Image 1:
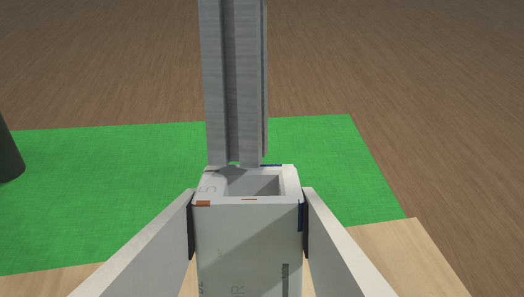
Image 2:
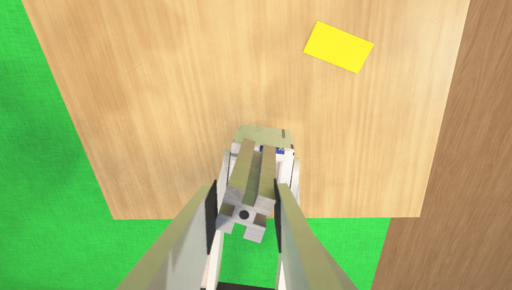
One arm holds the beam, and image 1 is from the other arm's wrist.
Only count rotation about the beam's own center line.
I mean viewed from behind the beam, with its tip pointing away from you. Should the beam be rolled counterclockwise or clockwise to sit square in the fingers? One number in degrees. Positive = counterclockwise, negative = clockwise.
19

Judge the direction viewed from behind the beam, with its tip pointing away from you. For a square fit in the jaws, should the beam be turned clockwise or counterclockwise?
counterclockwise

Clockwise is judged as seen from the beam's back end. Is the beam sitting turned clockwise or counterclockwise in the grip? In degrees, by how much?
19° clockwise
